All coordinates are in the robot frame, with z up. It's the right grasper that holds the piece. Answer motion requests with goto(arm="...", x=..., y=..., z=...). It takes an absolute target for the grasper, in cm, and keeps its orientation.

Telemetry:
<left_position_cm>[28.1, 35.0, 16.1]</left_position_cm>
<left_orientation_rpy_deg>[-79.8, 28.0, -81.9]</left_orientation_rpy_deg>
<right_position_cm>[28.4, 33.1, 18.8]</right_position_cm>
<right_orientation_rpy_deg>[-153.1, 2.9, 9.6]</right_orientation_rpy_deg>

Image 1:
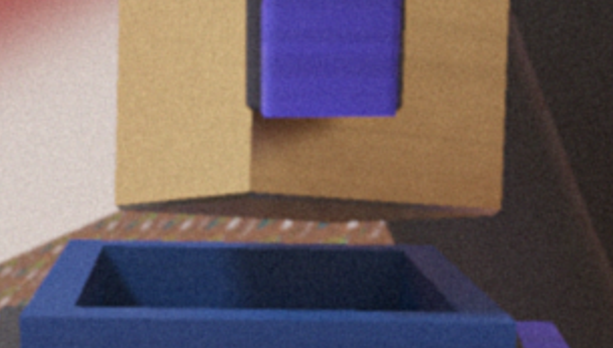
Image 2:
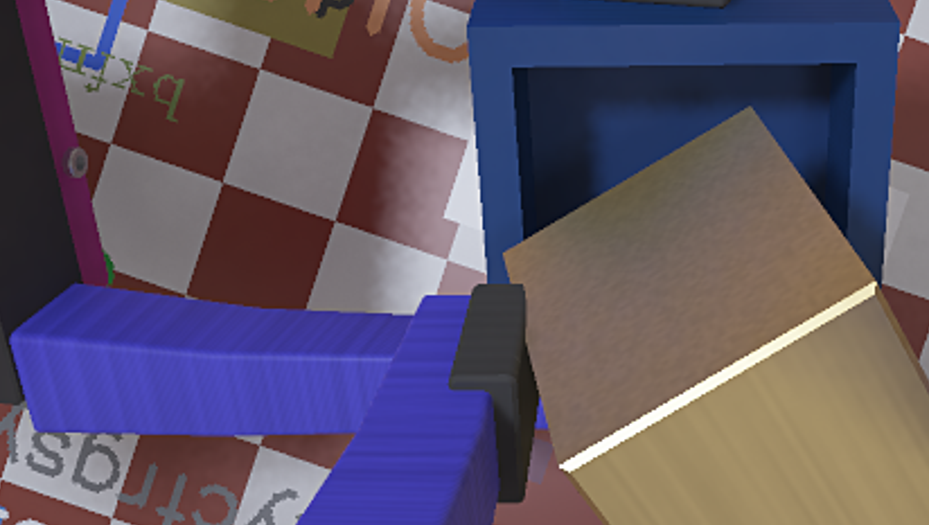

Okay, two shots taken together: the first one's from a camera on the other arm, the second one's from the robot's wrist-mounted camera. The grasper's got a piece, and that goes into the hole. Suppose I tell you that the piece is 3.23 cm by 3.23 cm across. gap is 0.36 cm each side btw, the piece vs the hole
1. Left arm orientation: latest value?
[-79.8, 28.0, -81.9]
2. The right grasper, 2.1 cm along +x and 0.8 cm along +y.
goto(arm="right", x=30.5, y=33.9, z=18.8)
